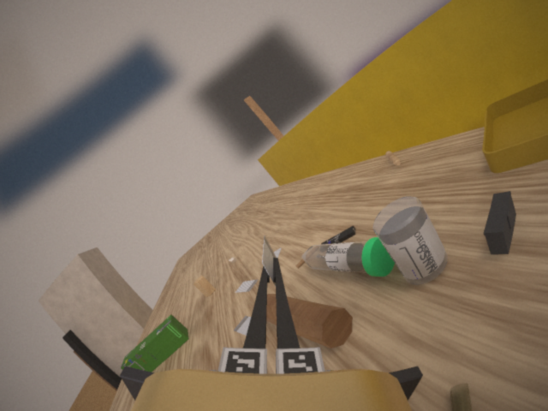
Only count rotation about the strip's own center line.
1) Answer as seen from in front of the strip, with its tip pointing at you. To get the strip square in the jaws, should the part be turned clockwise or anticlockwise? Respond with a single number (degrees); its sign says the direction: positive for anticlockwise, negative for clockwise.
26
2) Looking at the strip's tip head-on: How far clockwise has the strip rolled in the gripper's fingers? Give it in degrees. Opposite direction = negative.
26
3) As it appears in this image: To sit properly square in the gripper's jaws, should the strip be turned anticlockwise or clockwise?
Clockwise
